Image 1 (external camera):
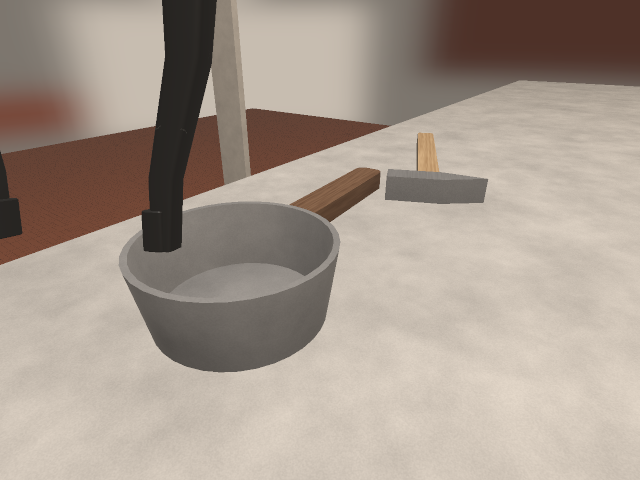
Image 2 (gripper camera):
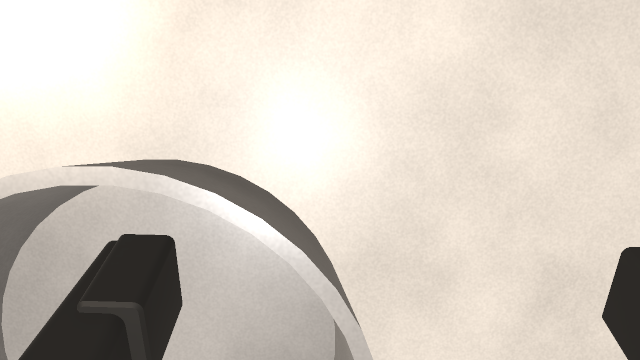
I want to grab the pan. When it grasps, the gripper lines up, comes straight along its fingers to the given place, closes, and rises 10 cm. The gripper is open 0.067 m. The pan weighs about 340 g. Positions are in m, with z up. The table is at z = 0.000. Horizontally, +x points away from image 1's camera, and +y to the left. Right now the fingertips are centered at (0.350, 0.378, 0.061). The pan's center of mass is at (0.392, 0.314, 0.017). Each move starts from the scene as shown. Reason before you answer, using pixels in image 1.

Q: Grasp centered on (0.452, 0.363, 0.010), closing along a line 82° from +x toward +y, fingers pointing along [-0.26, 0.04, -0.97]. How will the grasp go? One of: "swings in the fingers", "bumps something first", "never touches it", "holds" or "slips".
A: Open fingertips: (153, 236) and (241, 242)
Their height above the table: 0.010 m
Way in: clear.
Between the pads: nothing. They close 0.010 m to the side of it.
Answer: never touches it

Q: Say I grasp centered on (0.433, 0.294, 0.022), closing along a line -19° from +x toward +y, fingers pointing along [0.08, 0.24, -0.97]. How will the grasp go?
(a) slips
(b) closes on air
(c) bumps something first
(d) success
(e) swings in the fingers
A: Open fingertips: (268, 260) and (308, 217)
Their height above the table: 0.022 m
Way in: a finger hits the pan at (326, 192).
Answer: c

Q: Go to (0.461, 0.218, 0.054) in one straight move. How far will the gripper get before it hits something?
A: Path of the gripper's tip: (79, 242) to (402, 176)
Height above the table: 0.061 m to 0.054 m
Nothing is in the way.
Answer: All the way
